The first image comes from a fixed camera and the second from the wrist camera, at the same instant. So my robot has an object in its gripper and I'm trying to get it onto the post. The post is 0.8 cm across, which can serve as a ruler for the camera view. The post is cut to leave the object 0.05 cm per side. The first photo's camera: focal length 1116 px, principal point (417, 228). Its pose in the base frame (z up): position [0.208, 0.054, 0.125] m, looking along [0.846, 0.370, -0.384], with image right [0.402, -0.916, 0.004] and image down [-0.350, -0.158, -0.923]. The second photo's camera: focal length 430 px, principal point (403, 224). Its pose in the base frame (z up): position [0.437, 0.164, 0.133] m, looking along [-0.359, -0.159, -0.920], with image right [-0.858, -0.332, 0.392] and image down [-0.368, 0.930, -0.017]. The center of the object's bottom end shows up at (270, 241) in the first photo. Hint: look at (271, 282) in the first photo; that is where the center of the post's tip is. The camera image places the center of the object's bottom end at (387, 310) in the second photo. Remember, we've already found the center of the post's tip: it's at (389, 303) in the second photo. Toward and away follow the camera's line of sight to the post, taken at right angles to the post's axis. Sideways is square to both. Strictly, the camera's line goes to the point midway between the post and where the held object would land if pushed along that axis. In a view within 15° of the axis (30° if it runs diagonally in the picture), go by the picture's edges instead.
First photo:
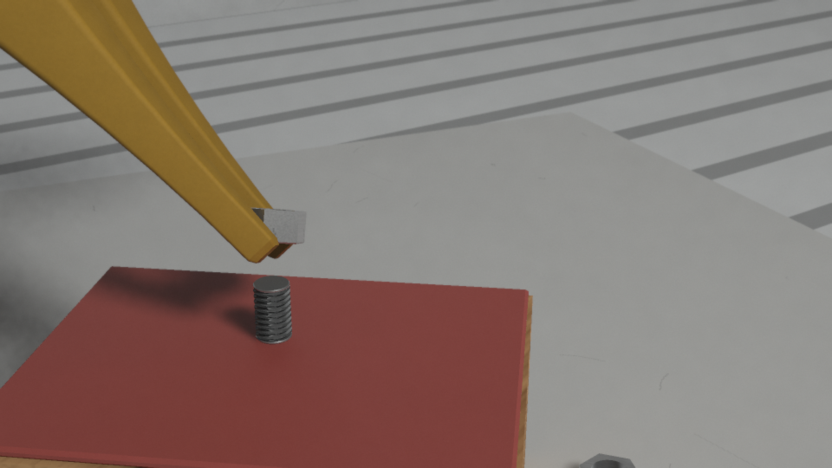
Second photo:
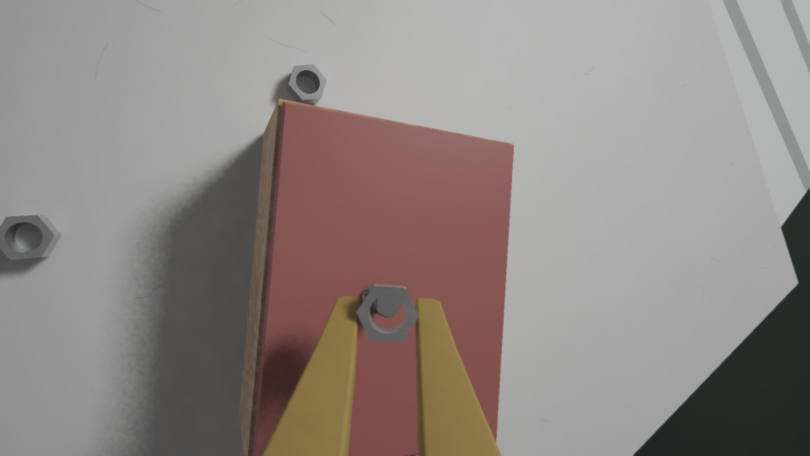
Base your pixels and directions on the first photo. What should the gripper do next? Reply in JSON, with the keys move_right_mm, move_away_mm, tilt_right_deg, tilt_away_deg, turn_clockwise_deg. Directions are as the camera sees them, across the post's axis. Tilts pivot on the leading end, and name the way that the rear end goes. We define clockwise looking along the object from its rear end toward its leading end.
{"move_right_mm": -0.3, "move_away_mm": -3.6, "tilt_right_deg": -7, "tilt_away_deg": -20, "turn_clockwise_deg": 0}
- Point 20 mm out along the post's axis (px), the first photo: (266, 193)
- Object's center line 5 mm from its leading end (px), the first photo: (272, 217)
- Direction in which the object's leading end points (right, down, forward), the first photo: [-0.07, 1.00, 0.03]
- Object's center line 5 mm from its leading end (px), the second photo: (387, 313)
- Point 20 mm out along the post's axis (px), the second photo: (421, 316)
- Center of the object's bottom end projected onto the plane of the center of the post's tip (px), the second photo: (377, 305)
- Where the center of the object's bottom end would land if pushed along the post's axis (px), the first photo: (272, 275)

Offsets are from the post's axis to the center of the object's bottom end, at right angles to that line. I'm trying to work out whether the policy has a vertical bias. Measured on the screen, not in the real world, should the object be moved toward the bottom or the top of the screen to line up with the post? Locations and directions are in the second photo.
Top

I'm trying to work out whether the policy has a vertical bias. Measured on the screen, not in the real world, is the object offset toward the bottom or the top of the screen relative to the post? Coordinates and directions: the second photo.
Bottom
